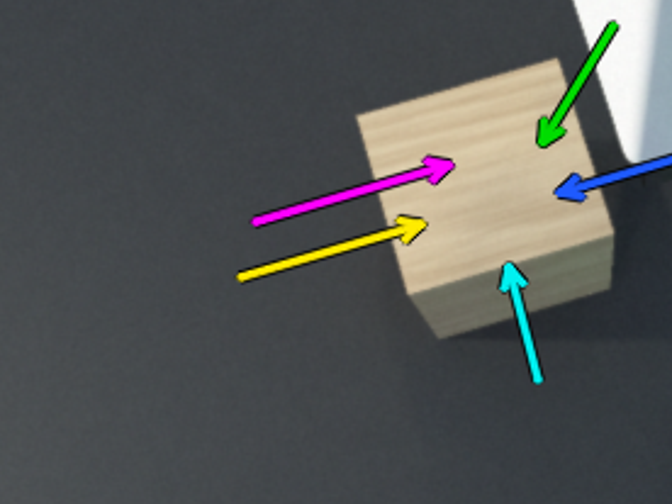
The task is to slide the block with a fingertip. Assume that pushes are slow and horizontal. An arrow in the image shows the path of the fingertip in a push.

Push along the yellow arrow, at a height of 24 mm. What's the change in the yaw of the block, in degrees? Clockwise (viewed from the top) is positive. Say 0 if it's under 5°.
0
